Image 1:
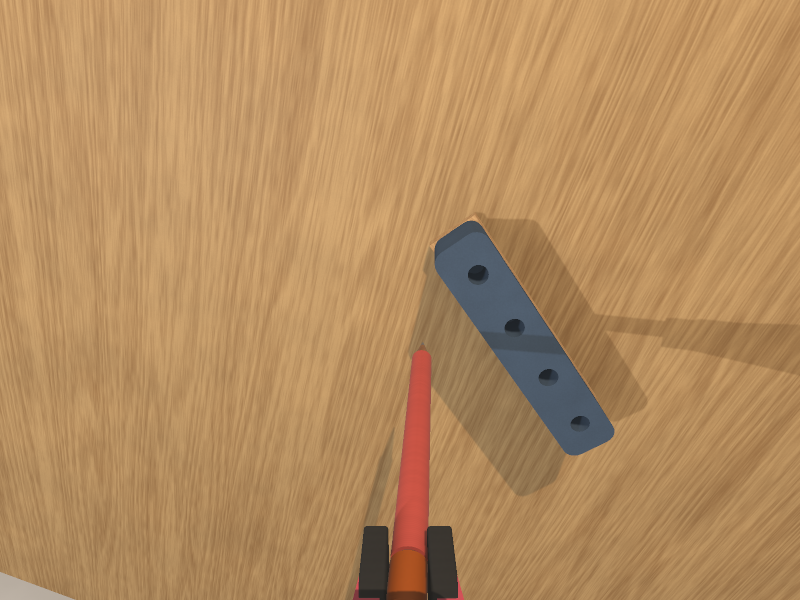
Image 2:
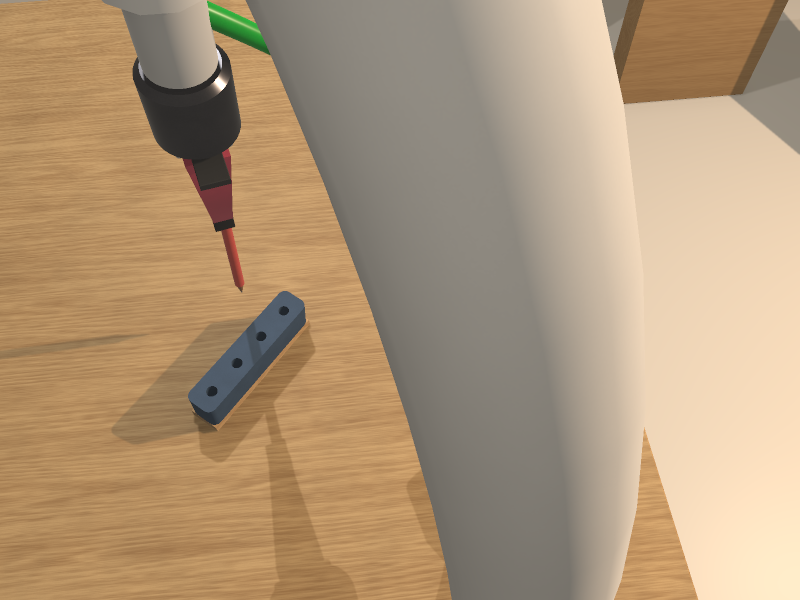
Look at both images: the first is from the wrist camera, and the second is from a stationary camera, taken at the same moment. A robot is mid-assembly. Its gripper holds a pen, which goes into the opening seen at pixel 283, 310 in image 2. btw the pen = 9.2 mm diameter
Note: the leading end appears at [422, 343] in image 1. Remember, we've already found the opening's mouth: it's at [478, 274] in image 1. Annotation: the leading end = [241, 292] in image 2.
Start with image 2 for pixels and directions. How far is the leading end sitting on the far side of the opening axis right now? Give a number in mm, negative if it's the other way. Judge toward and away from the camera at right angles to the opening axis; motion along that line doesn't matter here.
23.7
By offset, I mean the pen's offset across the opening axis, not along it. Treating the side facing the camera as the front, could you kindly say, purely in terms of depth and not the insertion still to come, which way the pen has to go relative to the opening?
Toward the front
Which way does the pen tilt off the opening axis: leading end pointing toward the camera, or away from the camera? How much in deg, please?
0 degrees
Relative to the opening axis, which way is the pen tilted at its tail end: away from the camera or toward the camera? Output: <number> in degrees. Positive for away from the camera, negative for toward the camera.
0
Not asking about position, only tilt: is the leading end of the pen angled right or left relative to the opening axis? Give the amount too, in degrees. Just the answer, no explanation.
0 degrees
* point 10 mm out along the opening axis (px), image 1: [480, 280]
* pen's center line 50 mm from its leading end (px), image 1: [419, 396]
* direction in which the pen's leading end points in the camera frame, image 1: [0.08, -0.33, 0.94]
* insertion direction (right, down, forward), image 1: [0.07, -0.33, 0.94]
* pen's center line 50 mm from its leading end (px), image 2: [235, 264]
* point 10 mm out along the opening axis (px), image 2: [282, 305]
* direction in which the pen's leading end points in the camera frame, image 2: [-0.08, 0.50, 0.86]
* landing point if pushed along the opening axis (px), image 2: [243, 297]
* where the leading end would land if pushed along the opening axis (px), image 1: [423, 335]
